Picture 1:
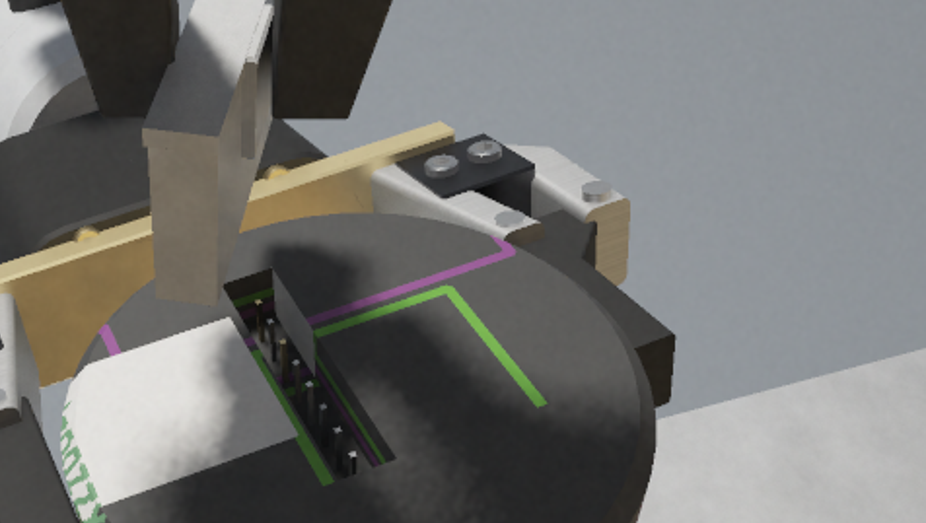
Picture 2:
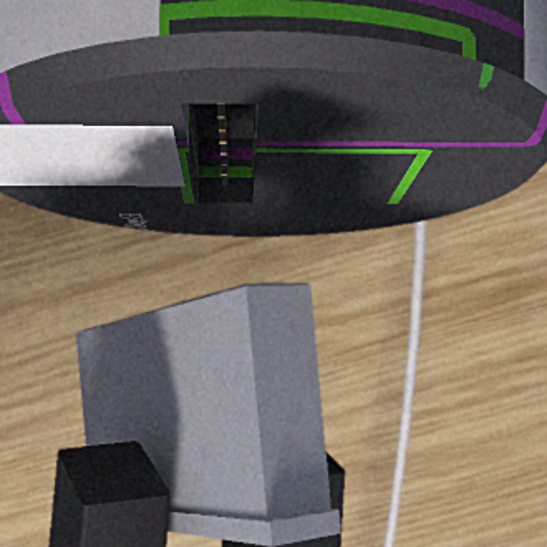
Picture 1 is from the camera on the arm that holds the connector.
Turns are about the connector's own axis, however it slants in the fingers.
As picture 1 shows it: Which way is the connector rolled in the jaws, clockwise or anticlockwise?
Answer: clockwise
